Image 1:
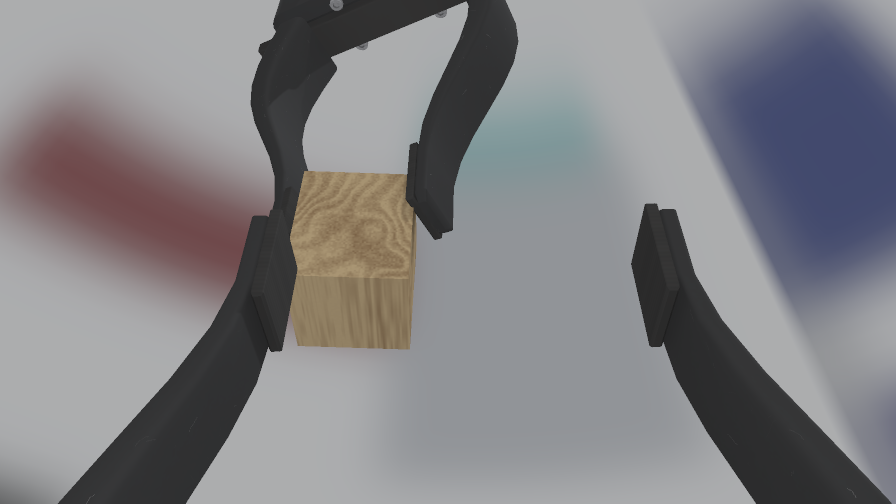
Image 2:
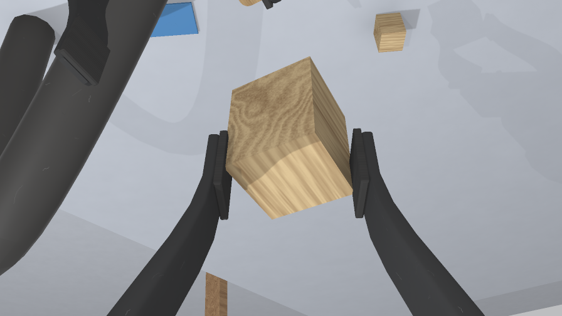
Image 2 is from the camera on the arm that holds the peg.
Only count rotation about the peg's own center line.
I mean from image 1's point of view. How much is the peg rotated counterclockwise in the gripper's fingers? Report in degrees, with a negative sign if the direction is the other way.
-26.6

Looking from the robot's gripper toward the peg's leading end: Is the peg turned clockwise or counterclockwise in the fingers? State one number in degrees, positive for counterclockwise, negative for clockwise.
+26.6

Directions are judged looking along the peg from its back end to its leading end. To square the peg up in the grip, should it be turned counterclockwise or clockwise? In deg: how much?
26.6° clockwise
